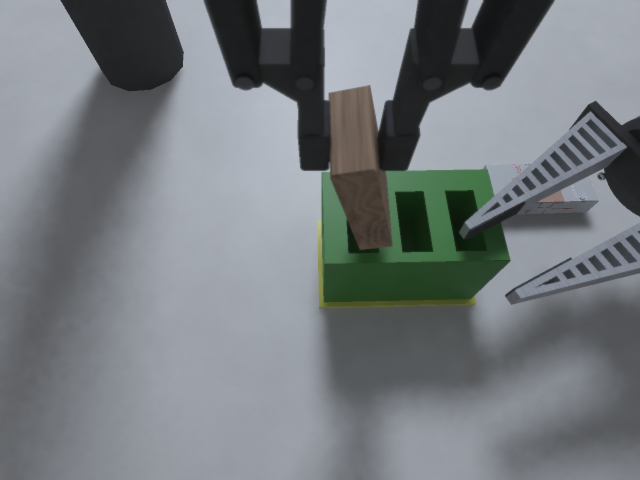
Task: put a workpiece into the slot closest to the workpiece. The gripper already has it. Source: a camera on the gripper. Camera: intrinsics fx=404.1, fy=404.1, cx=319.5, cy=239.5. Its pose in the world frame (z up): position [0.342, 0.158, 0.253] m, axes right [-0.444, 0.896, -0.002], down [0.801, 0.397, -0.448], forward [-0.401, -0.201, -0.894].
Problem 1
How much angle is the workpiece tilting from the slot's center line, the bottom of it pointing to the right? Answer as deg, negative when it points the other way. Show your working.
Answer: Bottom at (374, 213)
50 mm back along its center line: (357, 153)
If it were straight, that would be at (390, 145)
The difference has a component of 30.2 px to the left
At about 2.73 px/mm, that's 30.2 / 2.73 = 11.1 mm
Its tail end leans asin(11.1 / 50) = 13° that way, so its bottom points to the right
Answer: 13
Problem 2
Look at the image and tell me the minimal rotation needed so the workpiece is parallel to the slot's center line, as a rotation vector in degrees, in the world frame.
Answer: [-11, -9, 0]
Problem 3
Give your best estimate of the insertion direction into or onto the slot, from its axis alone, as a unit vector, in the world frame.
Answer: [0.00, 0.00, -1.00]
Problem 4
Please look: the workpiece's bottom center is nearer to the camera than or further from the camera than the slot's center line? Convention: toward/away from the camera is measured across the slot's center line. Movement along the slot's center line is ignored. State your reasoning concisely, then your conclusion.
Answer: Bottom at (374, 213), slot at (361, 221)
Gap along the axis ≈ 20.7 mm
Pushed straight in, it lands at (369, 233)
Its miss has a component of 10.5 px nearer to the camera
Scale that way ≈ 1.66 px/mm
Offset = 10.5 / 1.66 = 6.3 mm
Answer: Nearer
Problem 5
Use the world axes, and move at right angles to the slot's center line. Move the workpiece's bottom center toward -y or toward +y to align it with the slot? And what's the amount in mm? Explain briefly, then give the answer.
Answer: Move to the right ≈ -5.4 mm, along [-0.23, 0.97, 0.00]
Move further from the camera ≈ 6.3 mm, along [-0.97, -0.23, 0.00]
y: -5.4 × 0.97 + 6.3 × -0.23 = -6.7 mm
Answer: -y, 6.7 mm
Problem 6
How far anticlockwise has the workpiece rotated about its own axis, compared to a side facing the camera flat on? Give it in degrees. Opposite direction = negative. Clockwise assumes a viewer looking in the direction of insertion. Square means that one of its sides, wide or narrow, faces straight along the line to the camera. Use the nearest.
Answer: -10
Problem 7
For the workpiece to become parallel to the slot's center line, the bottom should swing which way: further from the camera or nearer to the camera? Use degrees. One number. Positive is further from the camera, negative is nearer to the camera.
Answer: -6
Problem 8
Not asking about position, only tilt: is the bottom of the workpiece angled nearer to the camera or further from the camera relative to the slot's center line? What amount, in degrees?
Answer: Further, 6 degrees
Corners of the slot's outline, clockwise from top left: (344, 192), (373, 192), (379, 252), (348, 253)
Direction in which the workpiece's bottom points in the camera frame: [0.24, 0.39, 0.89]
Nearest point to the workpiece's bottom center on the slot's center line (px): (365, 200)
